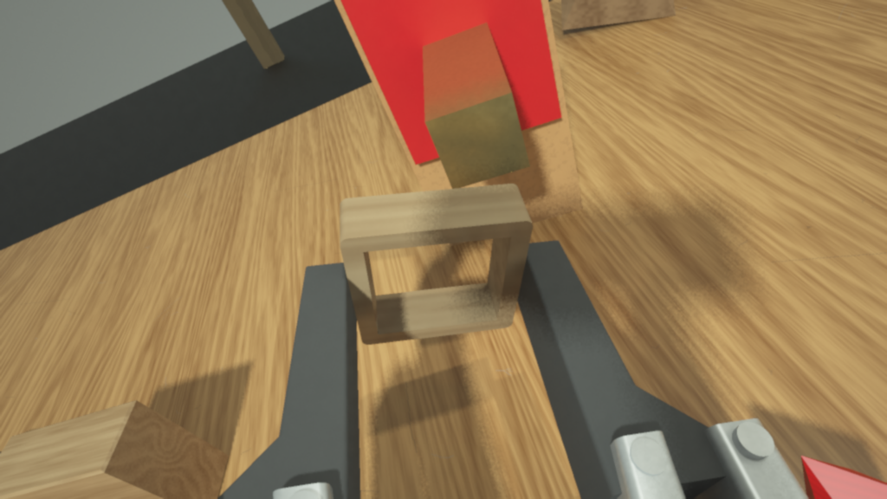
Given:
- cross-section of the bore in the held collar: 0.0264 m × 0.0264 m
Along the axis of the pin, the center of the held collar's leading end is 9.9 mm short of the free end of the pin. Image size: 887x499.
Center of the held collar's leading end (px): [431, 251]
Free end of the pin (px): [479, 145]
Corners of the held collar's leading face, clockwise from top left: [338, 197], [518, 181], [500, 290], [361, 306]
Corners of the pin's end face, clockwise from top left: [424, 122], [511, 92], [530, 166], [452, 190]
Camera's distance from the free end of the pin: 9.4 cm
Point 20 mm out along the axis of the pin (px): [492, 206]
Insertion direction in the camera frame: [-0.05, -0.68, 0.73]
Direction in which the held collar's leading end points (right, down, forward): [-0.15, -0.73, 0.67]
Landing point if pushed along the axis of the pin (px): [430, 221]
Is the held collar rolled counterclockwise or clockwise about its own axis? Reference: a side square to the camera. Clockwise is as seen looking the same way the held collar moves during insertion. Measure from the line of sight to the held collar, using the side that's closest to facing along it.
Clockwise
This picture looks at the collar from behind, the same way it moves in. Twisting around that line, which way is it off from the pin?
Clockwise.
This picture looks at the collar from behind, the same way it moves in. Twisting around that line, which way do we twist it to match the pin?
Counterclockwise.
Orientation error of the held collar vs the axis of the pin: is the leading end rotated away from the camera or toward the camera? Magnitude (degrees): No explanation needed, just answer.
Toward, 5°
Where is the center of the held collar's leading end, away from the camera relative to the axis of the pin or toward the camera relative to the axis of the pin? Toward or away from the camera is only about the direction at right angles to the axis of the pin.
Away
